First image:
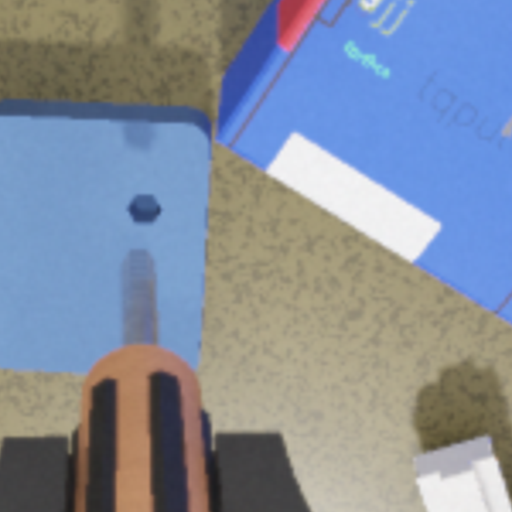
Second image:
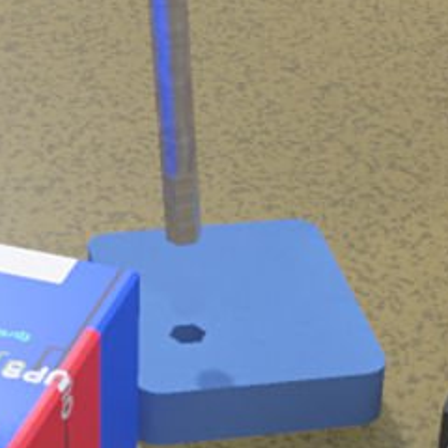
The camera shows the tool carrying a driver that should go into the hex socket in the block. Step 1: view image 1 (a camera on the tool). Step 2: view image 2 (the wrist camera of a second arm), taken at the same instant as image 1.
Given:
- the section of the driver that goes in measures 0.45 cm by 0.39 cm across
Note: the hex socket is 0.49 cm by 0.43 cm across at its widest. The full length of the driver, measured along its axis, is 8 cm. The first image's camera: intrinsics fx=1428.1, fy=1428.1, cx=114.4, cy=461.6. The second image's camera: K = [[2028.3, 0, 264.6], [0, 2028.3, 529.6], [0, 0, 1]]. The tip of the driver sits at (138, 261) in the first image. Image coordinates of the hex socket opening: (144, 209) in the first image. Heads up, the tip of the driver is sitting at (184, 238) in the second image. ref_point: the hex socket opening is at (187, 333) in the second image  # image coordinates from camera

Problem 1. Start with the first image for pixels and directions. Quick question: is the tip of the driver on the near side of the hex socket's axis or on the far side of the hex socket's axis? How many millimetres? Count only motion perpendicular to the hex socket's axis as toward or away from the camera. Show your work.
The first image: leading end at (138, 261), hex socket at (144, 209)
The second image: leading end at (184, 238), hex socket at (187, 333)
Let g be the gap along the axis, d the offset away from the first image's camera, and s the offset to the right in the first image
s ≈ 0.7 mm
In the first image it looks 6.8 mm out along the axis: 0.36 g + 0.93 d = 6.8
In the second image it looks 11.6 mm out along the axis: 0.84 g + 0.54 d - 0.03 s = 11.6
Solving: g = 12.2 mm, d = 2.6 mm
=> 2.6 mm to the far side
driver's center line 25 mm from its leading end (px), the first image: (140, 345)
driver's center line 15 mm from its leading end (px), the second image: (176, 128)
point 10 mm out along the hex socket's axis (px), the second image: (190, 264)
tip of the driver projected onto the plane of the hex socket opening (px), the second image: (181, 322)
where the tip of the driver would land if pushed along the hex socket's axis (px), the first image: (145, 227)
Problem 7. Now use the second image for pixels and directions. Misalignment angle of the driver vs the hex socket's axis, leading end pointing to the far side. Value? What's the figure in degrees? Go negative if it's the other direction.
1
